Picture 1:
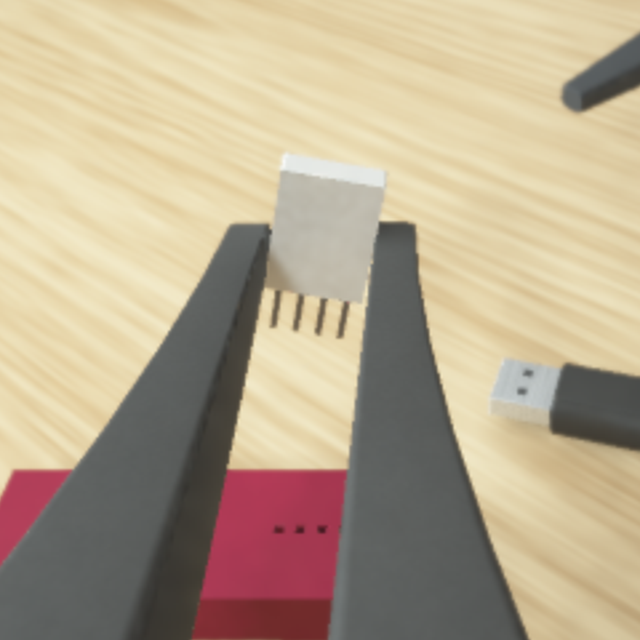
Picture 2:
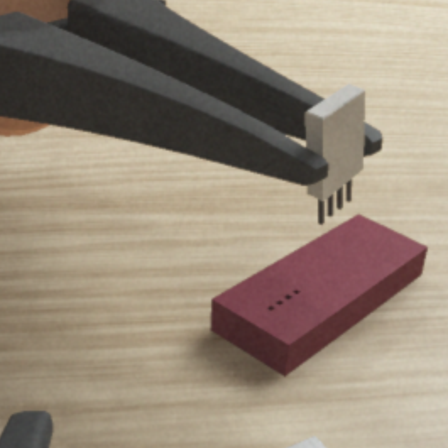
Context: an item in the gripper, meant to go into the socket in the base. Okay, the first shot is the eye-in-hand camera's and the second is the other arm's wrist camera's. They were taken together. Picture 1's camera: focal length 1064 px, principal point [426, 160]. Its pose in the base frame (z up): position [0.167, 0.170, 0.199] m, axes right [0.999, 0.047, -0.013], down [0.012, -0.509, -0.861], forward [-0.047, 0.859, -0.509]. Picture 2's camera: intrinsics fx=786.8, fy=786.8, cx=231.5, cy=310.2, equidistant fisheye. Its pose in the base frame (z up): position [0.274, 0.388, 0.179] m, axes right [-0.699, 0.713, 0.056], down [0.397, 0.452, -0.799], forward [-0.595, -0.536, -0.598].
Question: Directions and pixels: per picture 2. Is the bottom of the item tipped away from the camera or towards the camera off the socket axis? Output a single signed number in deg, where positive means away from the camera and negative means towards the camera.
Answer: 10
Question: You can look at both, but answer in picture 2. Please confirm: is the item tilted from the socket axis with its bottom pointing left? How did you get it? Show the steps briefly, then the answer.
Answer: Bottom at [335, 211]
30 mm back along its center line: [336, 99]
If it were straight, that would be at [351, 90]
The difference has a component of 14.9 px left
At about 4.76 px/mm, that's 14.9 / 4.76 = 3.1 mm
Its upper end leans asin(3.1 / 30) = 6° that way, so its bottom points right
Final answer: No
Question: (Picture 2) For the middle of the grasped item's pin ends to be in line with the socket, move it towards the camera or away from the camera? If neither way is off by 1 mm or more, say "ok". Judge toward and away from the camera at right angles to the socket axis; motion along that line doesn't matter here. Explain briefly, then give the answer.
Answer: Picture 2: bottom at [335, 211], socket at [283, 299]
Picture 1: bottom at [306, 331], socket at [311, 529]
Let g be the gap along the axis, d the offset away from picture 2's camera, and s the offset to the right in picture 2
s ≈ 9.7 mm
In picture 2 it looks 21.5 mm out along the axis: 0.81 g + 0.58 d - 0.02 s = 21.5
In picture 1 it looks 2.2 mm across the axis (right is positive): -0.92 d - 0.4 s = 2.2
Solving: g = 31.5 mm, d = -6.6 mm
Final answer: Away
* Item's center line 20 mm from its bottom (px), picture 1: [325, 226]
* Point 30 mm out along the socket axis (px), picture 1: [298, 389]
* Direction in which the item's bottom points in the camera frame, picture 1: [-0.19, 0.85, 0.49]
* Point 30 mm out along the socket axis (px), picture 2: [295, 198]
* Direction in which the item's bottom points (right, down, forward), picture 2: [0.07, 0.69, 0.72]
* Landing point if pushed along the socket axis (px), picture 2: [319, 319]
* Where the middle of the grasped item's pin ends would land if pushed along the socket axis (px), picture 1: [319, 474]
